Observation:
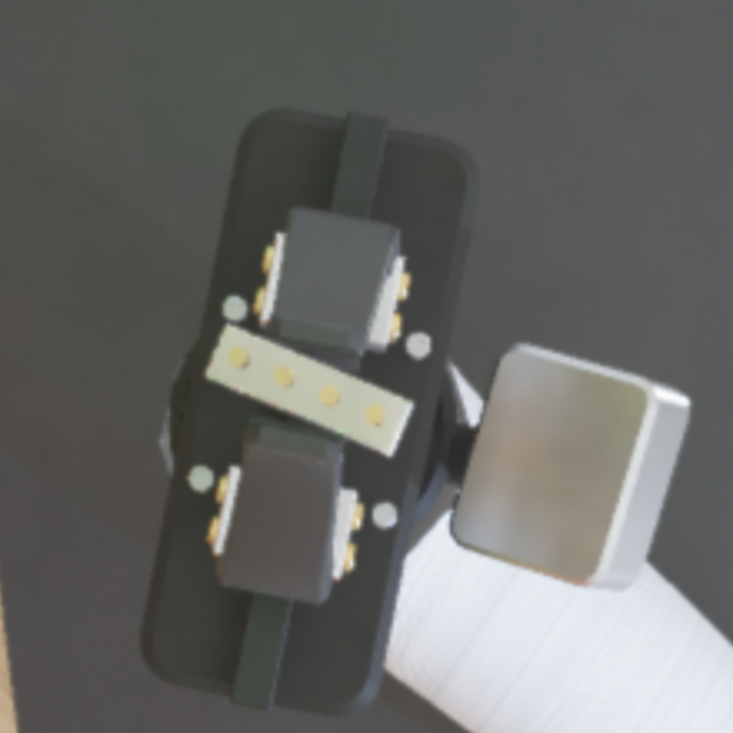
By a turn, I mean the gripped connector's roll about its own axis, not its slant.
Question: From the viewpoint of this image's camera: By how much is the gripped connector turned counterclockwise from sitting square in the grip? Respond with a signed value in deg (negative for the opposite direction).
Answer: -12
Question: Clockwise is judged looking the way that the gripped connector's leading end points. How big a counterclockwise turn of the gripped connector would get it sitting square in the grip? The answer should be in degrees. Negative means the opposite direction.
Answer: -12
